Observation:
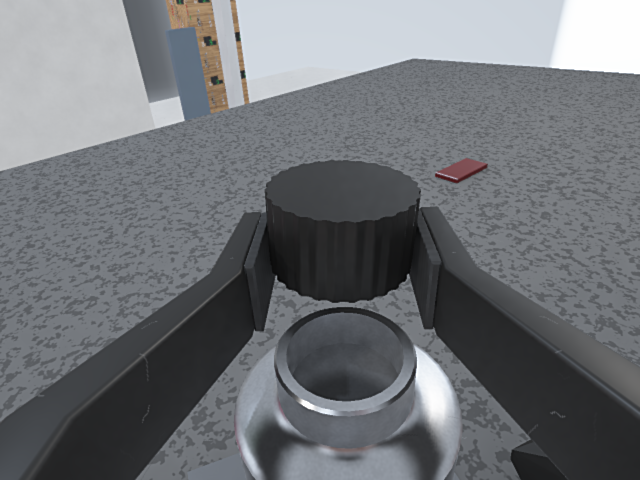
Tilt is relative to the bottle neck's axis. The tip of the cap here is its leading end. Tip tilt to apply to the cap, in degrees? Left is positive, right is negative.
-3°
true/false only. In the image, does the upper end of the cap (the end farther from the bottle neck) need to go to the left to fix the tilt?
true
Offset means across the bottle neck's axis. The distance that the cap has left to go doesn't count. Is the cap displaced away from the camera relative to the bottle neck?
Yes
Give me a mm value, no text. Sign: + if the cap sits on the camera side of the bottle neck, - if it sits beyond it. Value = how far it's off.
-27.7
